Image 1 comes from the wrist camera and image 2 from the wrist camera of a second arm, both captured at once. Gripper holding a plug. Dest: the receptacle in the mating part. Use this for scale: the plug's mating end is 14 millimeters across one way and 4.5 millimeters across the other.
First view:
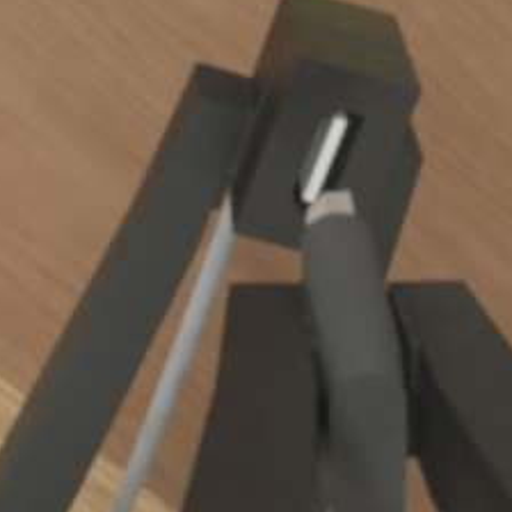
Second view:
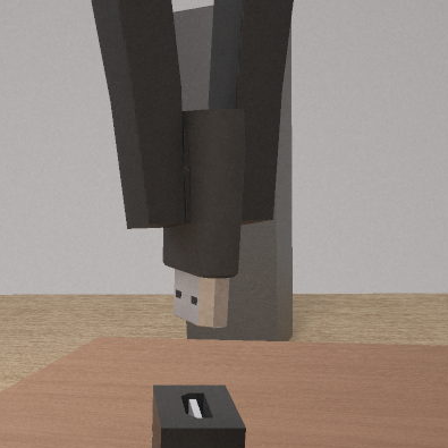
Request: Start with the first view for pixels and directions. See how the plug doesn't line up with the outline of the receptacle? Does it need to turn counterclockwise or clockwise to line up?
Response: clockwise

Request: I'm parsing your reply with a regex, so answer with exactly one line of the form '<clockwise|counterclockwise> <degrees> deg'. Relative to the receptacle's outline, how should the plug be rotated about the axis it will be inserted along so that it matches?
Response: clockwise 21 deg

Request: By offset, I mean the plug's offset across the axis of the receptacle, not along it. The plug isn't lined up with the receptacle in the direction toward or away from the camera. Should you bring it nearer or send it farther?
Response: Nearer

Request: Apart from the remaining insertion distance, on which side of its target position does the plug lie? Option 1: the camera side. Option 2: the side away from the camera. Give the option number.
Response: 2

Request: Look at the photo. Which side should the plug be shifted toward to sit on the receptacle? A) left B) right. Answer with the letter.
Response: B

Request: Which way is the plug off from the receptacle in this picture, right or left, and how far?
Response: Left, 1.4 mm
